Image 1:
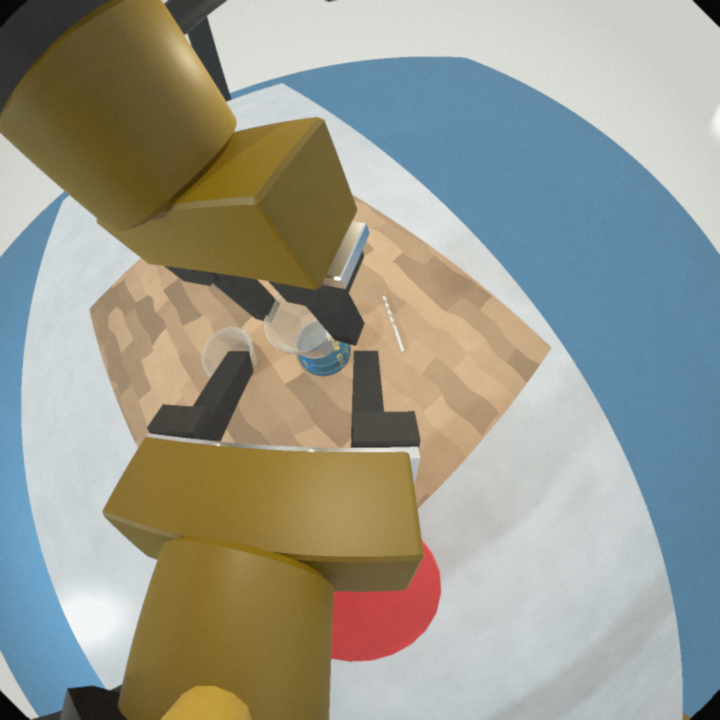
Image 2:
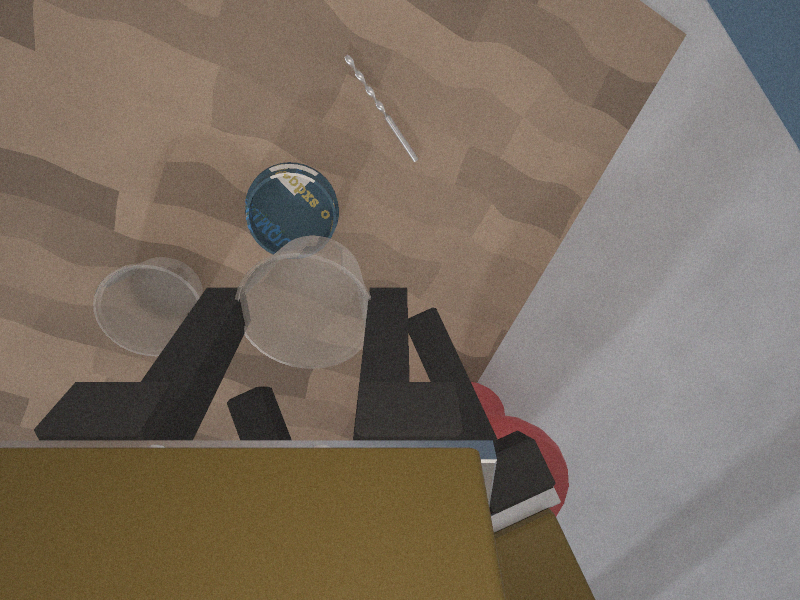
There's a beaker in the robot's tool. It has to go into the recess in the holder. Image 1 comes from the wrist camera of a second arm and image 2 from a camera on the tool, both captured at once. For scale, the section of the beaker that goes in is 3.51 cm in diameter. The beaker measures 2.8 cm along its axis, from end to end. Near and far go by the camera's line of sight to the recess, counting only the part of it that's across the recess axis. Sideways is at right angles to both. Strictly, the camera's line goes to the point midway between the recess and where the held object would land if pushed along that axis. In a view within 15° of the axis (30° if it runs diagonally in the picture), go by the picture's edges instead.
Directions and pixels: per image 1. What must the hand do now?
Tilt the beaker's tail end 12° right, pivoting on its leading end. Shift the beaker 16 mm away from the camera. Then push it straight in.

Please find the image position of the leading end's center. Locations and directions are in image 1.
[317, 332]

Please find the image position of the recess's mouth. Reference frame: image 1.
[321, 342]

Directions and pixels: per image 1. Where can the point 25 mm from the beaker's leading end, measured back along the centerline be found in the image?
[302, 316]

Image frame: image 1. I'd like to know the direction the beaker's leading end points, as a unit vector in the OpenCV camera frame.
[0.23, 0.31, 0.92]

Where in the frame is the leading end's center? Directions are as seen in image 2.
[317, 276]

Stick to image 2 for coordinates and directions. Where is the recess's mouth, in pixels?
[291, 217]

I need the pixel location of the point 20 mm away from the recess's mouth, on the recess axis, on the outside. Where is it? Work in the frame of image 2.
[289, 229]

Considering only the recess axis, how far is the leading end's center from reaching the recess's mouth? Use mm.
48 mm

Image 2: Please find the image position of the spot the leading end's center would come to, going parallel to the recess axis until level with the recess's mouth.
[316, 239]

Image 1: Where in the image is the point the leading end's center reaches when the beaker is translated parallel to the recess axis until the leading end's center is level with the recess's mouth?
[327, 359]

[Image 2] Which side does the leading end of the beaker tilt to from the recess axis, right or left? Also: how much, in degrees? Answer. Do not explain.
right, 8°

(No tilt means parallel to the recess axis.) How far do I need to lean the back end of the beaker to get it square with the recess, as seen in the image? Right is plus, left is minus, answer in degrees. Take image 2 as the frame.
8°
